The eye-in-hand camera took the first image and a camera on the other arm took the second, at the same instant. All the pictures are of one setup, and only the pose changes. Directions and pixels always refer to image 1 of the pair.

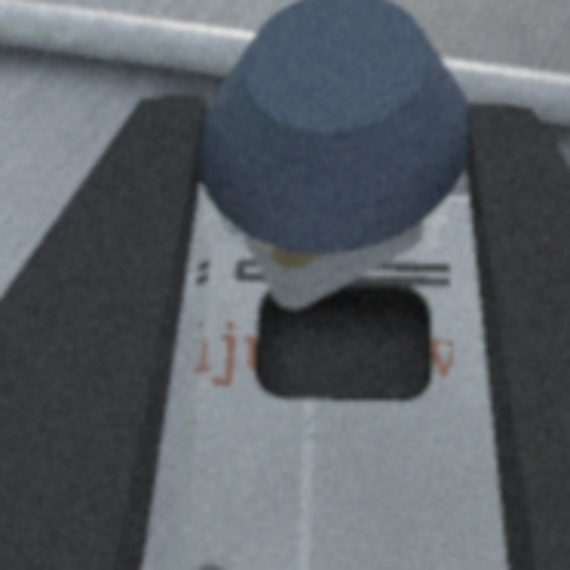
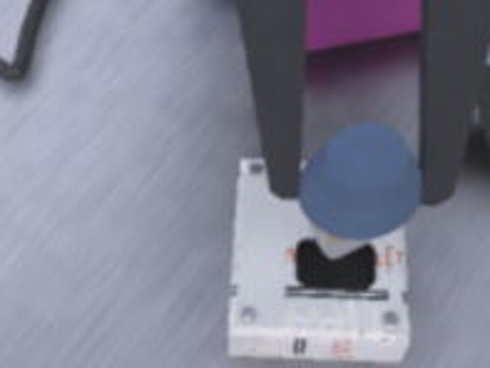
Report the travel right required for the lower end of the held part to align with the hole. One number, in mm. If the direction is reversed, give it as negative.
1.7
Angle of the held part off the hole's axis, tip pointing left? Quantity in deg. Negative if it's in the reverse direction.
-0.2
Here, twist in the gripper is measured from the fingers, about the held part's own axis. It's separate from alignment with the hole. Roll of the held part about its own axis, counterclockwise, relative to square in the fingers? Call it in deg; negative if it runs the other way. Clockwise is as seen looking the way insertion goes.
30.5

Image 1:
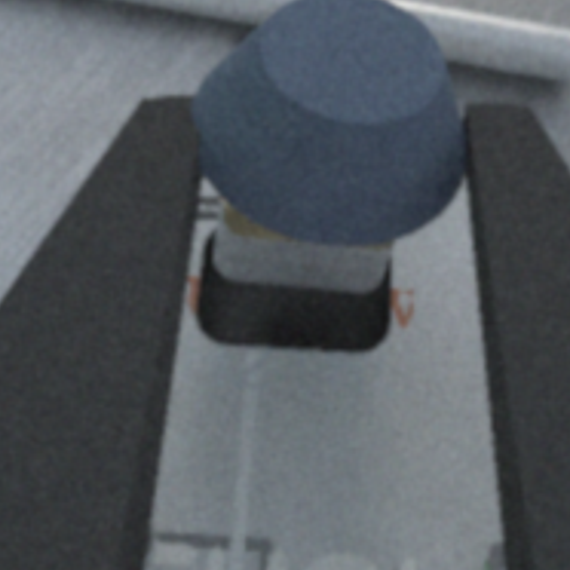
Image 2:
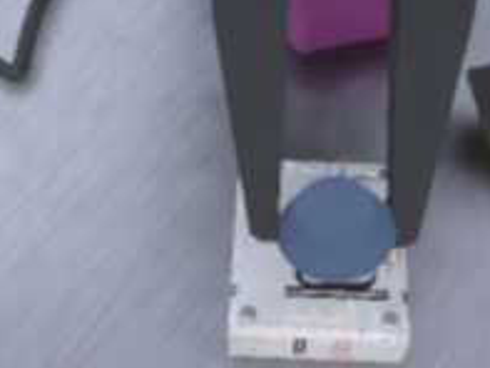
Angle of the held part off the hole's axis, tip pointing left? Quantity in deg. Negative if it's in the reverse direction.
6.2
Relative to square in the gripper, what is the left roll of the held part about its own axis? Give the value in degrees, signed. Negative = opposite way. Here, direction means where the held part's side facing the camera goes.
-0.5

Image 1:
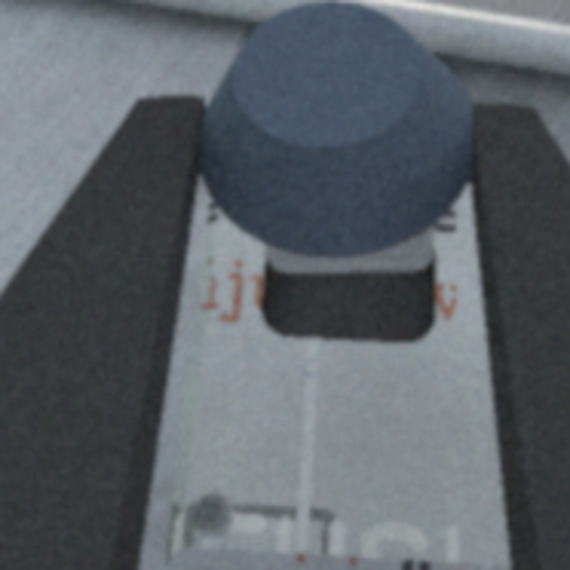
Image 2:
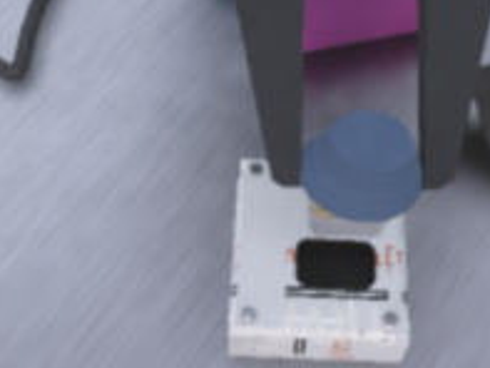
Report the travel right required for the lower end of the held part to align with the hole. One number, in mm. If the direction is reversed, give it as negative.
0.1
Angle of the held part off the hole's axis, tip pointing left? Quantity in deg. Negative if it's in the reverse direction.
-5.1
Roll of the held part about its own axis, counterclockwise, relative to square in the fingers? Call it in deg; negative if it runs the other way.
0.0

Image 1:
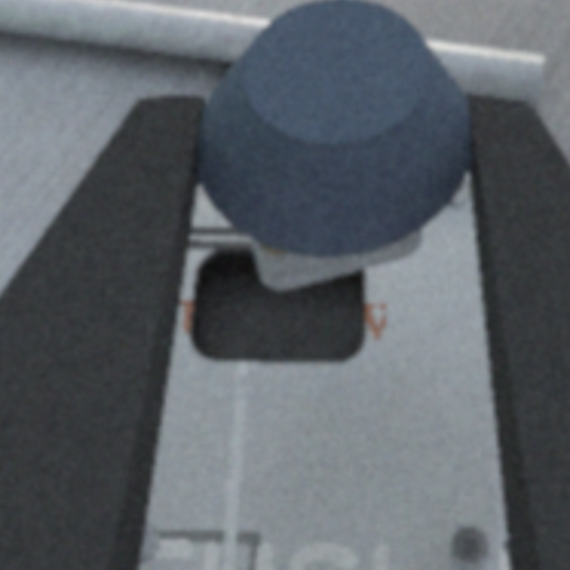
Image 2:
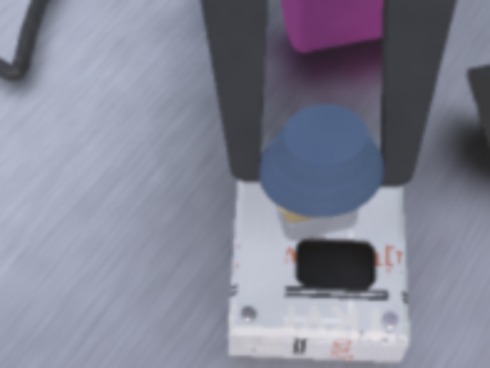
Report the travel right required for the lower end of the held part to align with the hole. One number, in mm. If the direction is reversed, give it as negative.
-7.3
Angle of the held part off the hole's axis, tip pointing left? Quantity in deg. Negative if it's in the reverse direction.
0.4
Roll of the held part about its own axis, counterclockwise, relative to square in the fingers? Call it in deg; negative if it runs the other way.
16.9

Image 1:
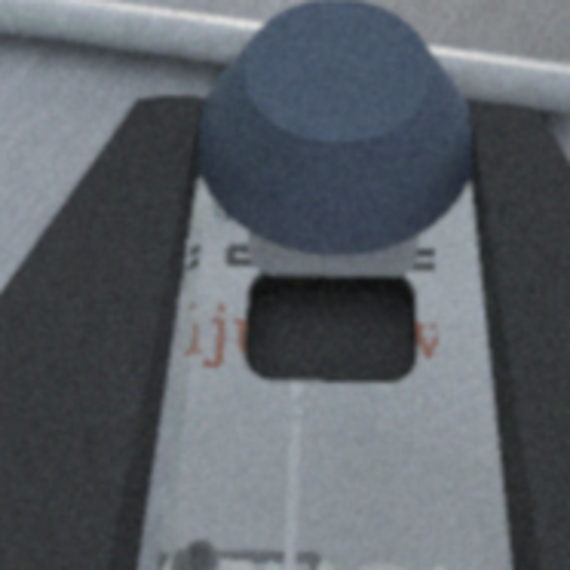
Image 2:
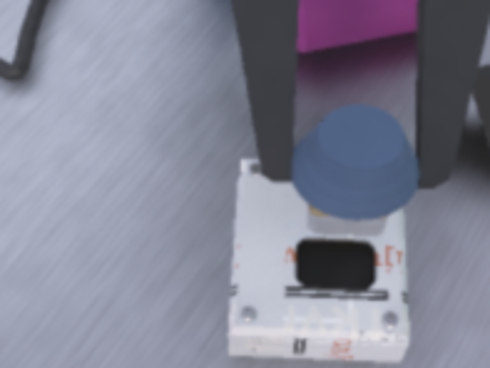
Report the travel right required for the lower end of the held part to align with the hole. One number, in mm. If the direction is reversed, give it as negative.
0.0
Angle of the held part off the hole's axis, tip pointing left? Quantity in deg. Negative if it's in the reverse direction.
0.0
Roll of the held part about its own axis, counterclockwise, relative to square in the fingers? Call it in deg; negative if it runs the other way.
0.0

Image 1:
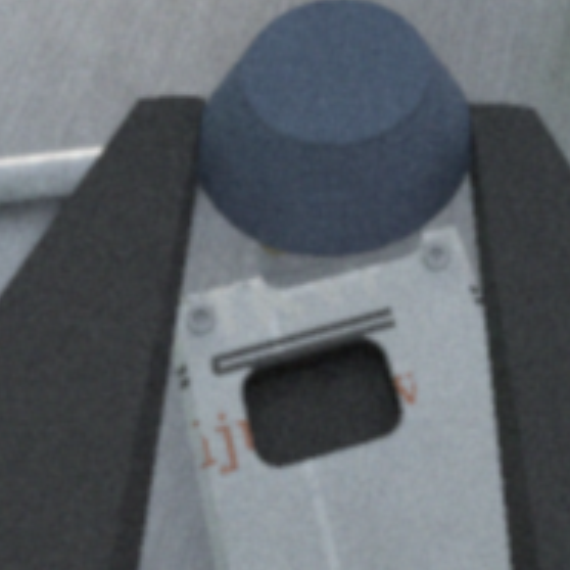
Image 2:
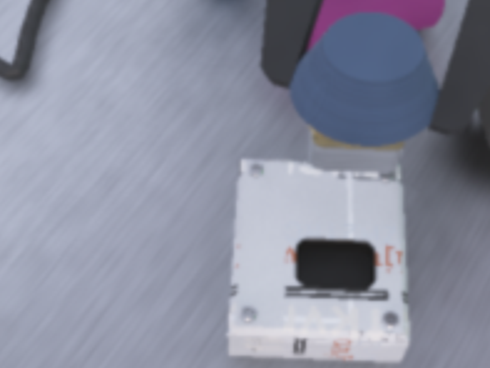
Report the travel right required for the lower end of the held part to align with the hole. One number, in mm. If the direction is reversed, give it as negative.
-1.2
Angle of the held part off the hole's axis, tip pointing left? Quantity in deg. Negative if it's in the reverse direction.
0.0
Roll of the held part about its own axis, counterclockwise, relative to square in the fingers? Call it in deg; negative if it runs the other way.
17.0
